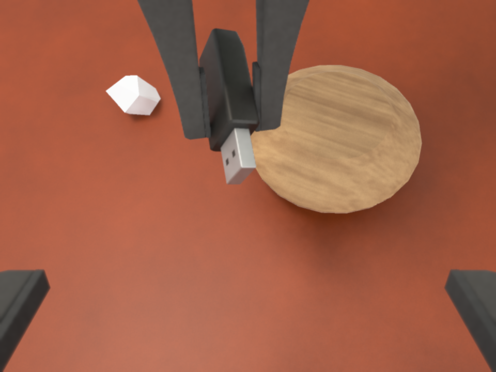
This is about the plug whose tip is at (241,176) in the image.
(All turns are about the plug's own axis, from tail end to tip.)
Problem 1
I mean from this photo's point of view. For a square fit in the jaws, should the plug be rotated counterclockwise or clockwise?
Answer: Counterclockwise
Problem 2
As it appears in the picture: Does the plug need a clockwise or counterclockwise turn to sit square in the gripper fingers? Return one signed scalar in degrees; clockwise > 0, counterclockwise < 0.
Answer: -19
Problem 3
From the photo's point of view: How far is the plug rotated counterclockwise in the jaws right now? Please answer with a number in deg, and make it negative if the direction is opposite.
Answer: -19
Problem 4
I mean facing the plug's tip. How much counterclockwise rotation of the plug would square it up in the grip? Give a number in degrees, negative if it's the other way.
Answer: +19
